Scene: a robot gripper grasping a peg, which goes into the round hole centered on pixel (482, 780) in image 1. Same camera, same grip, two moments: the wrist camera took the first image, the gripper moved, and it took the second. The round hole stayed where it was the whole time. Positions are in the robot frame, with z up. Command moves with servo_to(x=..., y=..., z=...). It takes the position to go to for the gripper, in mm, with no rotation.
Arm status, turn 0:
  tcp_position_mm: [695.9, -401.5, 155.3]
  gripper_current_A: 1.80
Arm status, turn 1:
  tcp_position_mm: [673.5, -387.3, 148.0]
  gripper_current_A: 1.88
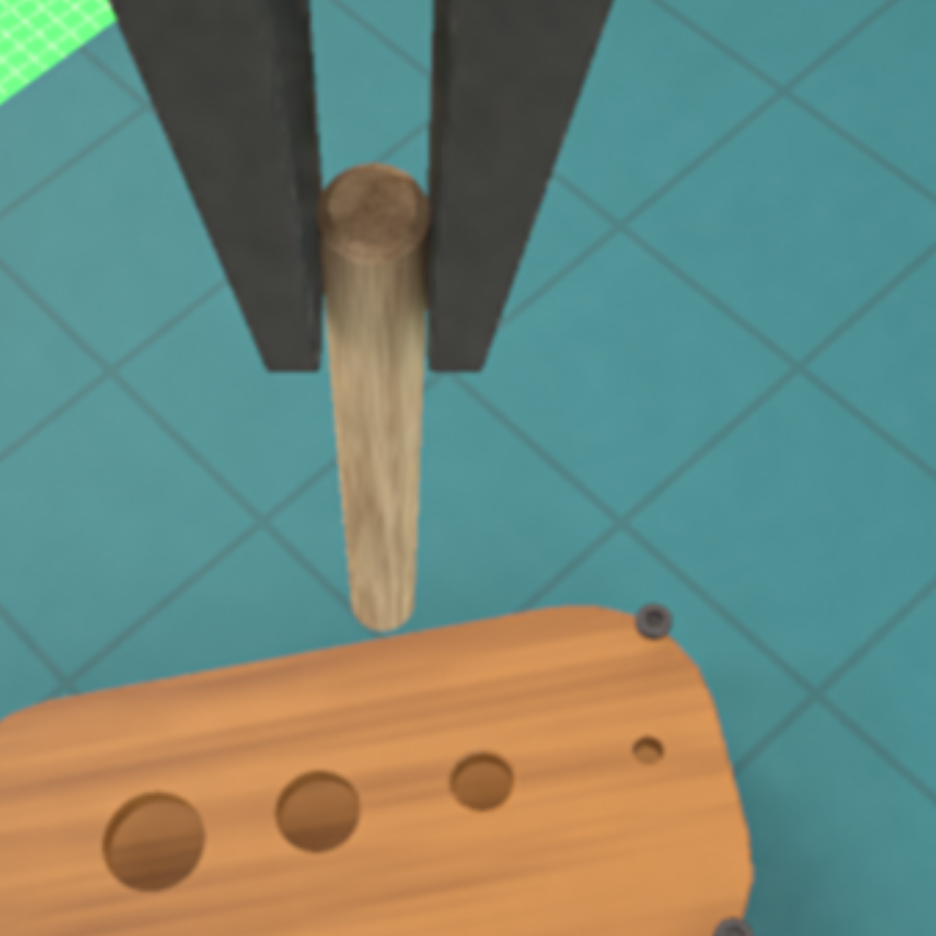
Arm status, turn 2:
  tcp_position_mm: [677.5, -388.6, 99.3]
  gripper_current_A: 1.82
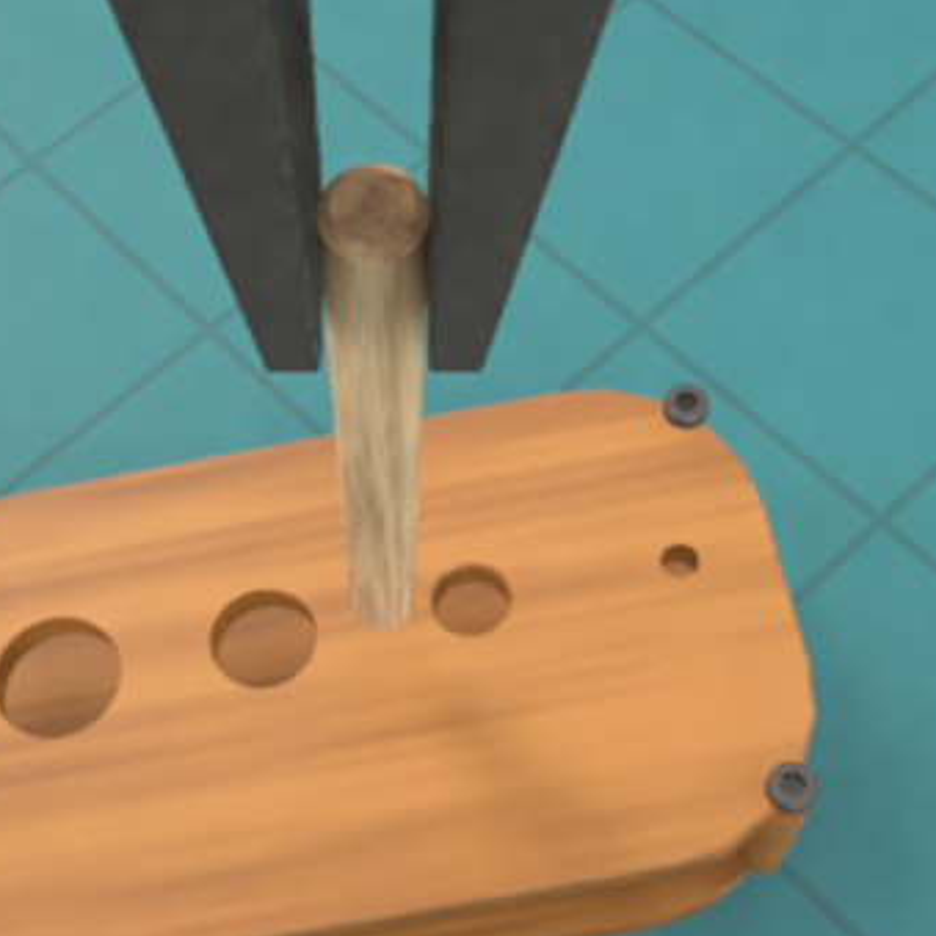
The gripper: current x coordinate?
677.5 mm

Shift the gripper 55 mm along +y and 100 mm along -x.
servo_to(x=577.5, y=-333.6, z=99.3)

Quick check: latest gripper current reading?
1.82 A

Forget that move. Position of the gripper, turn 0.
[695.9, -401.5, 155.3]
